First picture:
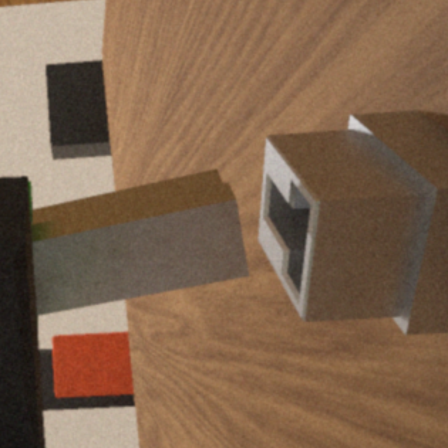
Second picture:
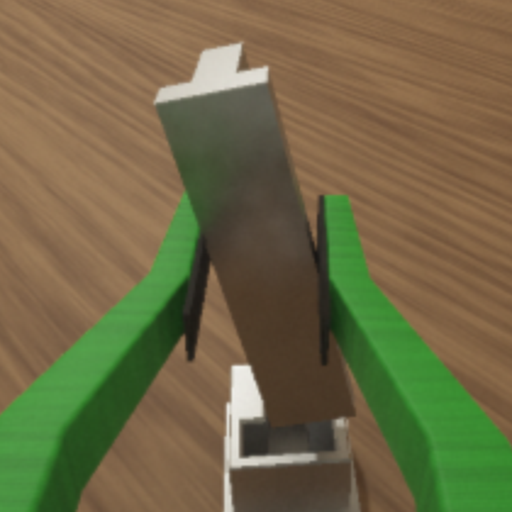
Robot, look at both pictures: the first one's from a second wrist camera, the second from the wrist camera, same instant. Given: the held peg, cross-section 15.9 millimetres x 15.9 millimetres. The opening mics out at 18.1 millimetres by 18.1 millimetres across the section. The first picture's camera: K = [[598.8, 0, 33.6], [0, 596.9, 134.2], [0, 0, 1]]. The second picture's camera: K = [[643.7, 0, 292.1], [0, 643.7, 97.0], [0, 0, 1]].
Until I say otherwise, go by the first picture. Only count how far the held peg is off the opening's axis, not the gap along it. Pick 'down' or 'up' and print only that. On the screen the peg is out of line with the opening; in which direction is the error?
up
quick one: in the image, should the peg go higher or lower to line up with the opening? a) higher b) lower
b
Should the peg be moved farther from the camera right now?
Yes
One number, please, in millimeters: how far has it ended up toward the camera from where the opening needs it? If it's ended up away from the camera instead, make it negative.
+4.9 mm
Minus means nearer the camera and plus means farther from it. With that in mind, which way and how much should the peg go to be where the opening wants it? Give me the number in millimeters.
+4.9 mm
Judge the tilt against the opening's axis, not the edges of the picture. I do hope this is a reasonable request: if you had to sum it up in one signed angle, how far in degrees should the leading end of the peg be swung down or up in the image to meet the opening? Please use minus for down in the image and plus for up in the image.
-8°
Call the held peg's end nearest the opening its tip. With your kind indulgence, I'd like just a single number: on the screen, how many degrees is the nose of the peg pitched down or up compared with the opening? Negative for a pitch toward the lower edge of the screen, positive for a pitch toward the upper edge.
+8°
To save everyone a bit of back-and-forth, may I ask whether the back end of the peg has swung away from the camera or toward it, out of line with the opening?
Away
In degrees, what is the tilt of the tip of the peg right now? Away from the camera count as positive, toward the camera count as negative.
-8°
